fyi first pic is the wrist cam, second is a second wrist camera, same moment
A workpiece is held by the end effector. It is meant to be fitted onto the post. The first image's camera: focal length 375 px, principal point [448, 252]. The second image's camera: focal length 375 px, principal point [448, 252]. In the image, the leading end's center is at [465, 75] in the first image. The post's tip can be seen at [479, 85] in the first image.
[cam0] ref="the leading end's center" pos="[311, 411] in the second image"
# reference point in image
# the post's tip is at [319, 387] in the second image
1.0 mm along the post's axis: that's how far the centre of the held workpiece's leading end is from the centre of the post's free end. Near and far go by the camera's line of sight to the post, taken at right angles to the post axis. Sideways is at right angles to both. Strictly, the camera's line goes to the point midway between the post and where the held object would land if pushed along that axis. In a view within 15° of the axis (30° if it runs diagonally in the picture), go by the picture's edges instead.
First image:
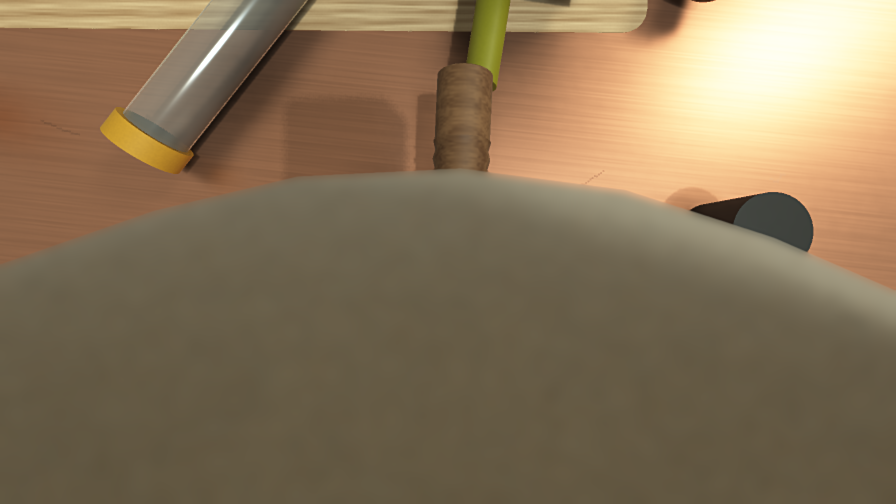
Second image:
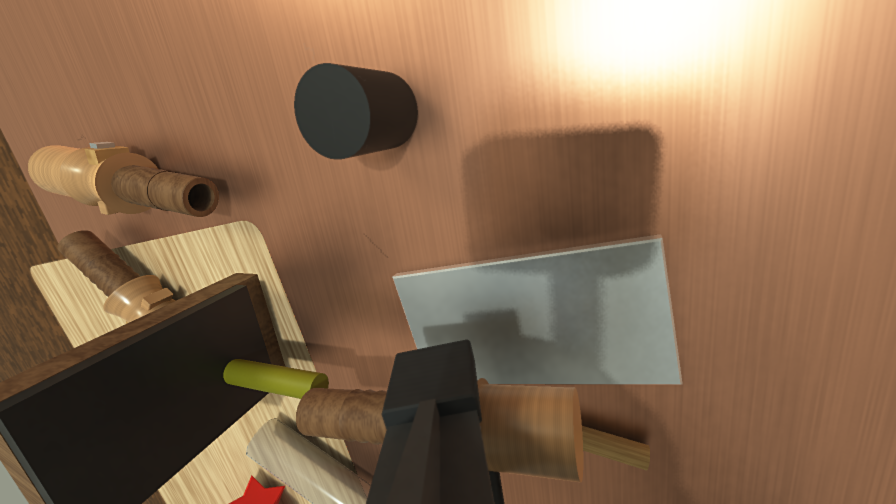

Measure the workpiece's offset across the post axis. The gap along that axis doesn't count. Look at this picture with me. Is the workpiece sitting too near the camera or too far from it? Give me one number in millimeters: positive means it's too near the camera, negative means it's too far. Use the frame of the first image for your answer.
+6.9 mm
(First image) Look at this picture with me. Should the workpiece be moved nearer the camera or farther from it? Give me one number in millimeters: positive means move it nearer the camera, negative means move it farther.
-6.9 mm
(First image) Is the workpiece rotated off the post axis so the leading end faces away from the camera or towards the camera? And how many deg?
1.4 degrees towards
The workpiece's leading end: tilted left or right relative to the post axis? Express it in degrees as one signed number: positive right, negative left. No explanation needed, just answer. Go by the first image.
-6.6
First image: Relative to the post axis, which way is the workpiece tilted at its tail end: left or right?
Right
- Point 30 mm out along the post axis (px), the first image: [464, 183]
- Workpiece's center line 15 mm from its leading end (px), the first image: [462, 129]
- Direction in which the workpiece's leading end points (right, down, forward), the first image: [0.04, -1.00, -0.03]
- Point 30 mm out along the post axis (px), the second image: [390, 400]
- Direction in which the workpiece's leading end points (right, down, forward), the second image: [-0.92, 0.10, 0.38]
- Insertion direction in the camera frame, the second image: [-0.93, -0.02, 0.37]
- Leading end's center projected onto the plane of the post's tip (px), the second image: [309, 410]
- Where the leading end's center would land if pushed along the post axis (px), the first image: [465, 72]
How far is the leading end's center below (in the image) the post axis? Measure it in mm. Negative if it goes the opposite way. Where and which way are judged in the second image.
+8.2
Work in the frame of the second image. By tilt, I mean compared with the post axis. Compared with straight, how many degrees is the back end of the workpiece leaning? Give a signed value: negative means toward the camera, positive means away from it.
-3.7°
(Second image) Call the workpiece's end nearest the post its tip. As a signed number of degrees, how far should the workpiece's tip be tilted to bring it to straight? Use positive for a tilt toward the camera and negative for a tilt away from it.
+3.7°
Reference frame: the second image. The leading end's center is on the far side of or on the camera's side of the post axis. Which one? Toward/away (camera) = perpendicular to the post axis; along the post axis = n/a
Camera's side
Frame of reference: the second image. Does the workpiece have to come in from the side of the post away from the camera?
No
